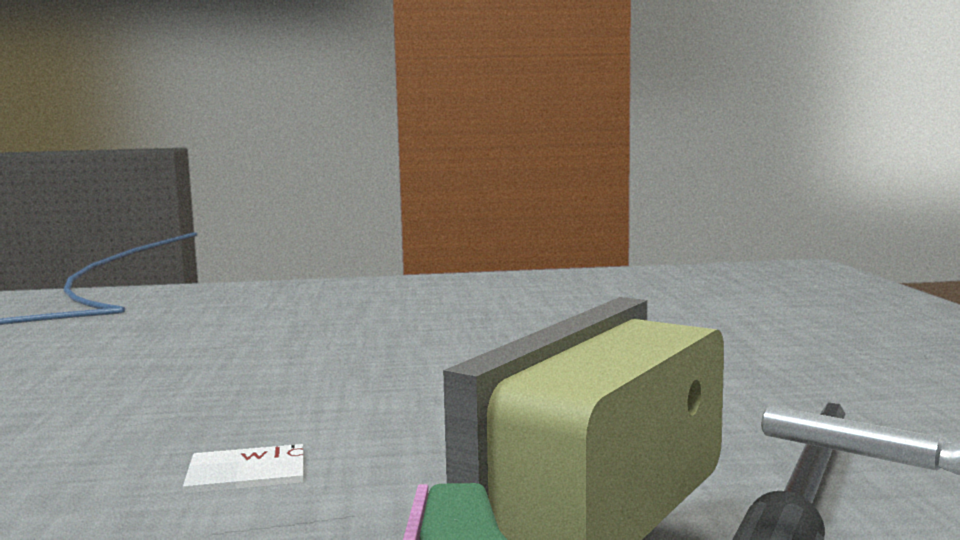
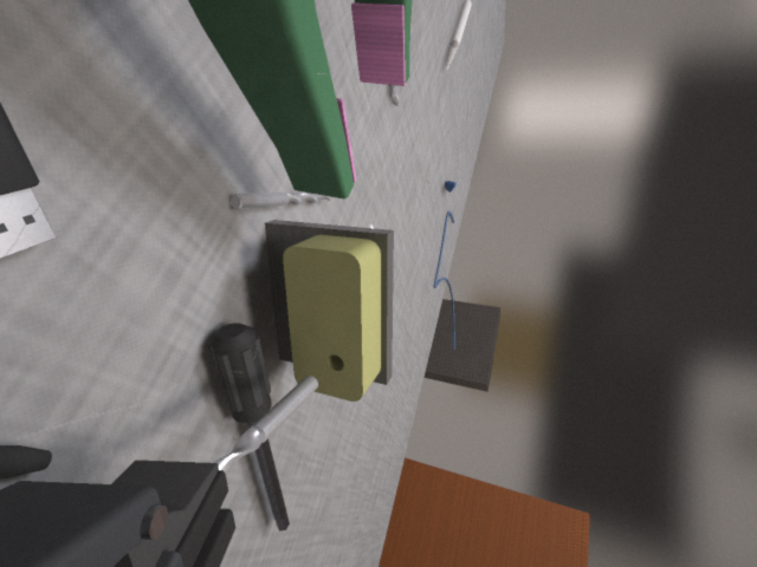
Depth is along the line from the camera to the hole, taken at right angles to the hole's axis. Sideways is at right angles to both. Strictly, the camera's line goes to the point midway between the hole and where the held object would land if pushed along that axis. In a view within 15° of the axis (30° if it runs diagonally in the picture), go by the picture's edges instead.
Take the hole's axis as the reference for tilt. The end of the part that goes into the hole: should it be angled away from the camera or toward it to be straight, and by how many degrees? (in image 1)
Toward the camera, 4°

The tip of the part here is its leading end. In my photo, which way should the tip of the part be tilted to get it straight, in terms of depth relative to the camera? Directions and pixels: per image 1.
Toward the camera

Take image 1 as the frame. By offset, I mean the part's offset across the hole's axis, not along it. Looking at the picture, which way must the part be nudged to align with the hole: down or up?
Up

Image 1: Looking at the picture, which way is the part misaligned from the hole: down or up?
Down

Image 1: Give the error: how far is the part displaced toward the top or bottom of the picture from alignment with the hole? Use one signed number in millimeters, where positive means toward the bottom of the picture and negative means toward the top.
+2.0 mm
